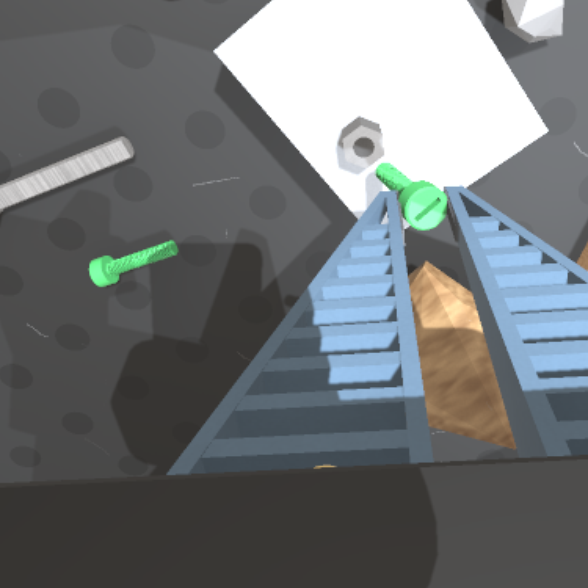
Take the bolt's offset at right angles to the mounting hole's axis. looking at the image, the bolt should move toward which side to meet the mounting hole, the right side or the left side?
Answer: the left side
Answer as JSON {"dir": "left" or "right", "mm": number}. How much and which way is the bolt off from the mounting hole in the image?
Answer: {"dir": "right", "mm": 4}
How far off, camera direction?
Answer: 9 mm too far from the camera.
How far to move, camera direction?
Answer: 9 mm toward the camera.
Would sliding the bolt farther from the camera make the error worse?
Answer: Yes
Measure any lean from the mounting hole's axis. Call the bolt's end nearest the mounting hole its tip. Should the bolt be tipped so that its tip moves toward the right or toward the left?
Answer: Its tip should move toward the right.
